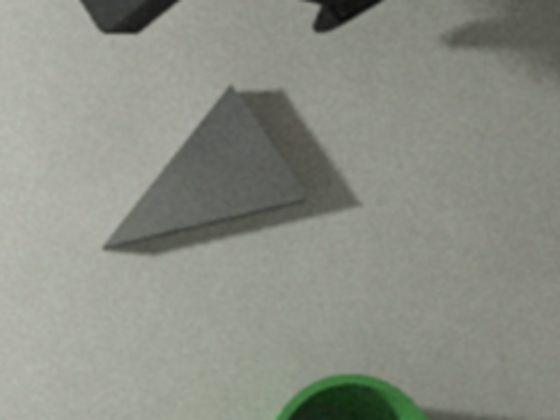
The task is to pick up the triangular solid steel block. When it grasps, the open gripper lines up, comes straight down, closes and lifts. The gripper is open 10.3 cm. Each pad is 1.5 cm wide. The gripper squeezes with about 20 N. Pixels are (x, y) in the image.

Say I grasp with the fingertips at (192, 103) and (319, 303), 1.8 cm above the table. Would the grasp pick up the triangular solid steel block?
No.
